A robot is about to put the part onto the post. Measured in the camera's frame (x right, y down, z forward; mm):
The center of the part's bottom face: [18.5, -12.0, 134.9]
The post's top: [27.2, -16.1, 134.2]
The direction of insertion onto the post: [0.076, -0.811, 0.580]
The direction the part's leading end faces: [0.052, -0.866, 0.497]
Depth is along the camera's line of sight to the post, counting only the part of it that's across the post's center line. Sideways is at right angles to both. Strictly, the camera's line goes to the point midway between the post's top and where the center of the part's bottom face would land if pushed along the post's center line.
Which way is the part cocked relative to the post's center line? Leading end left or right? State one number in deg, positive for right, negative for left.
0
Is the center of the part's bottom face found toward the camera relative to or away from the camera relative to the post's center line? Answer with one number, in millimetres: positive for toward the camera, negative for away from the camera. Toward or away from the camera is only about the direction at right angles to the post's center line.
-2
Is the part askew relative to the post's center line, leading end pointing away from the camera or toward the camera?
Toward
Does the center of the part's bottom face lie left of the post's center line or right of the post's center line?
Left
